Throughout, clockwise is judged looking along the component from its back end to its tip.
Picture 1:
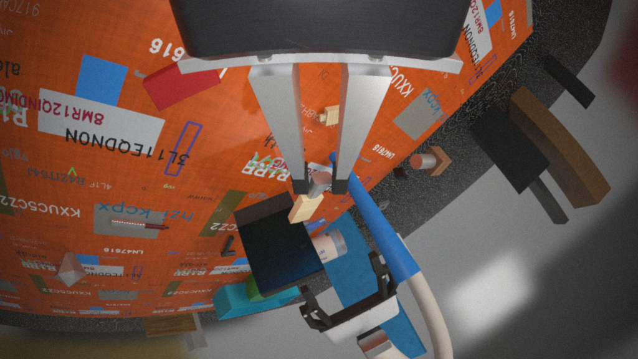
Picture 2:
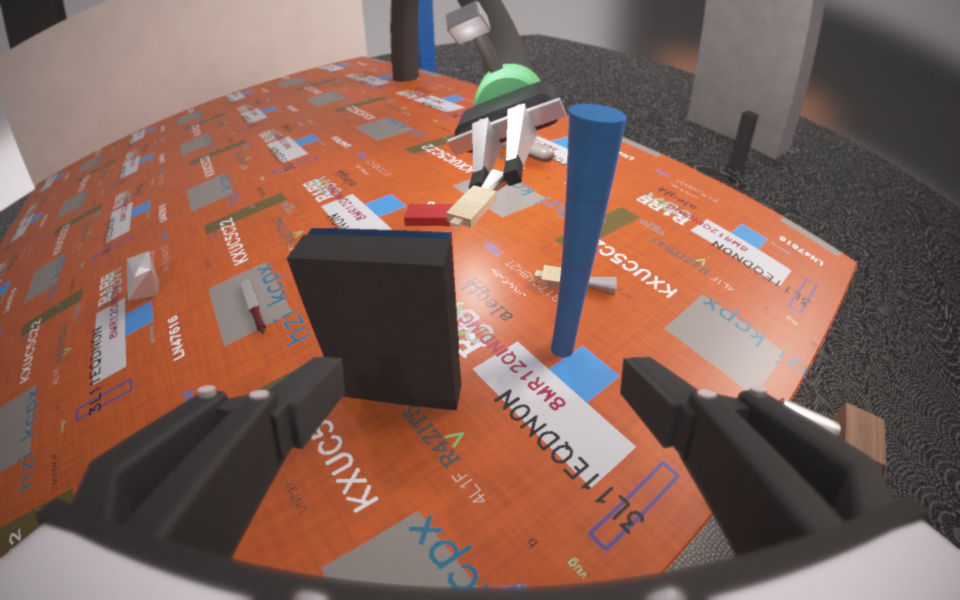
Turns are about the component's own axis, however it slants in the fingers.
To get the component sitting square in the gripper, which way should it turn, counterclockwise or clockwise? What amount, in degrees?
Clockwise, 25.3°
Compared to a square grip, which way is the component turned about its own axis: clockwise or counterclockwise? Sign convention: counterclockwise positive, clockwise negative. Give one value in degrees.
25.3
